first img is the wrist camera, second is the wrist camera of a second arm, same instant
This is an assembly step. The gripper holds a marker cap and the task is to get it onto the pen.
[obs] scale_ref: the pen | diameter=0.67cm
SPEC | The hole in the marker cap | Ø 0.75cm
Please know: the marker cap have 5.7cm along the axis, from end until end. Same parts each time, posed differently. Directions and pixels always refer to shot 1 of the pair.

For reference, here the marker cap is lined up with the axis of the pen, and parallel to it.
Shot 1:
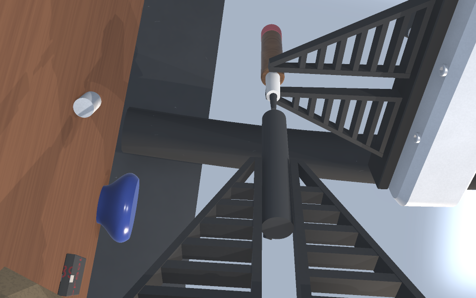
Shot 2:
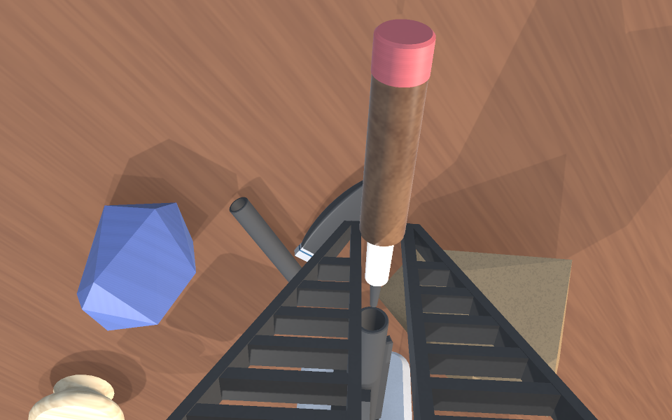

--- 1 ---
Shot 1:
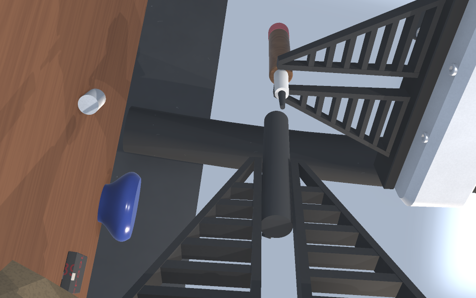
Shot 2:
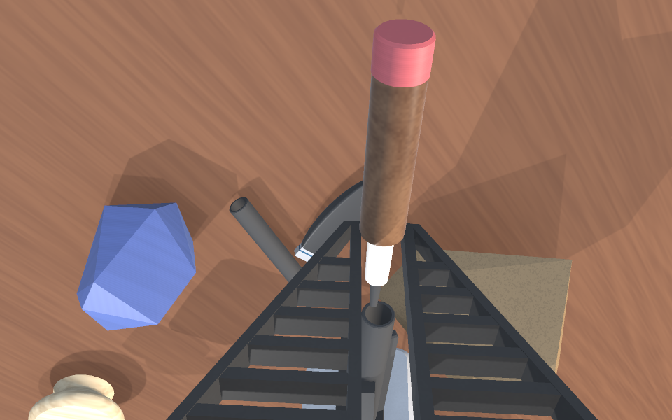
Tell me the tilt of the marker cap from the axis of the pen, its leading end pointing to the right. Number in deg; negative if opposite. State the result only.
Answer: 1
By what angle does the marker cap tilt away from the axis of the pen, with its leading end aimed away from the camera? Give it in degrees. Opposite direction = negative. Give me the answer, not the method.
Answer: 1
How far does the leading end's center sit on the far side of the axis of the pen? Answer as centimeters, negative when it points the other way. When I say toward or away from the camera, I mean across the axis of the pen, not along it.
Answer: 0.16
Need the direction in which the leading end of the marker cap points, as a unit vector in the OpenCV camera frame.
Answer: [0.07, -0.60, 0.80]

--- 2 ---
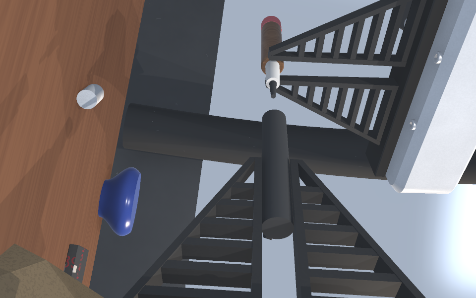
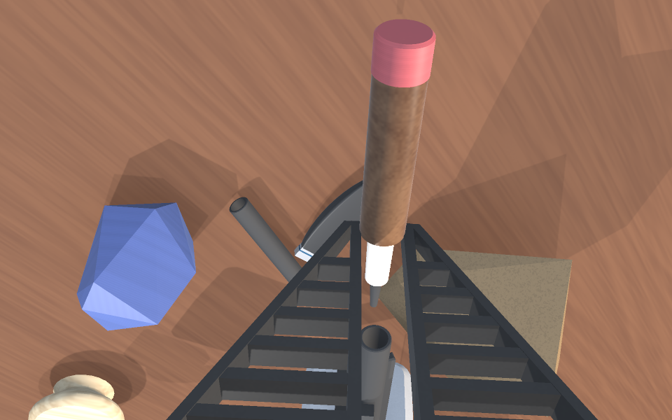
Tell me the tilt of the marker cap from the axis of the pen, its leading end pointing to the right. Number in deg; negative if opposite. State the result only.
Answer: 0
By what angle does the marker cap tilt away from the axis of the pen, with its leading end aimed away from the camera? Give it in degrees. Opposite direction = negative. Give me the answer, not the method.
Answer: 0
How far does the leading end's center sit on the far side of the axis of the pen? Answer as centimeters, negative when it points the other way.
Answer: 0.16
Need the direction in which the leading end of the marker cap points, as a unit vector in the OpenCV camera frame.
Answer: [0.05, -0.62, 0.78]

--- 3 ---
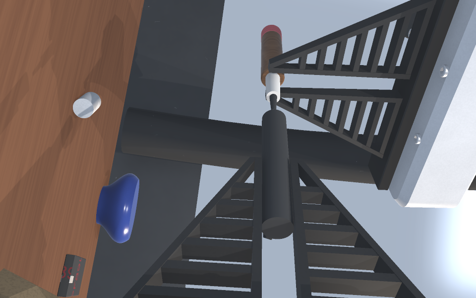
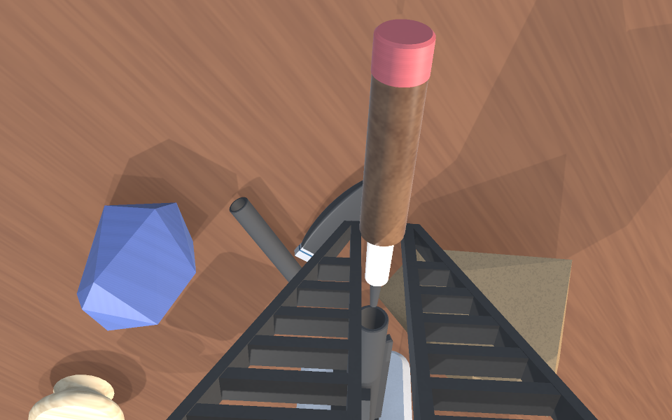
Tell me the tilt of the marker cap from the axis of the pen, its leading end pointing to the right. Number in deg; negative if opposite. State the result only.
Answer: 0
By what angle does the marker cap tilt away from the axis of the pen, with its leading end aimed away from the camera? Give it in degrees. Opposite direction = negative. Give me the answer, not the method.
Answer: 0
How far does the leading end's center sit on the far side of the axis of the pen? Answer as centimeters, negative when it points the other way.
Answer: -0.01
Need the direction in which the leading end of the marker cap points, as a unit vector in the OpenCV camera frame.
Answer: [0.05, -0.62, 0.78]

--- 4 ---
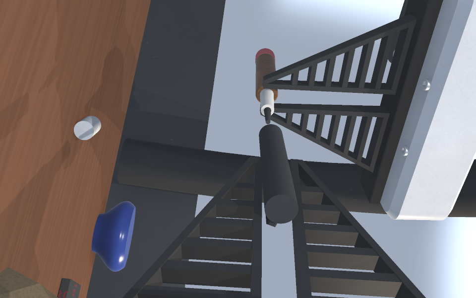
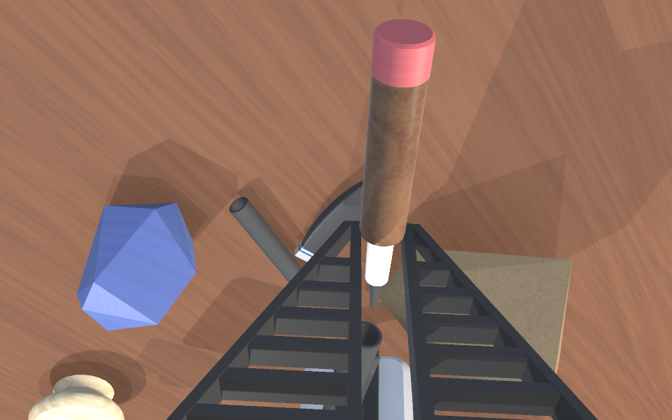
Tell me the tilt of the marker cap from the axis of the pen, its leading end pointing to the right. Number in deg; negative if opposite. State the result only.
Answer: -2
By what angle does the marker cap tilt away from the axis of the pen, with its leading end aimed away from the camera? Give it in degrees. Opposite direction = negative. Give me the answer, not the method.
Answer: 9
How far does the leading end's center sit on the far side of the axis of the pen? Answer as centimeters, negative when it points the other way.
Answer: -0.10
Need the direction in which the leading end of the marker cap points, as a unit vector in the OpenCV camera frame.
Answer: [0.02, -0.41, 0.91]
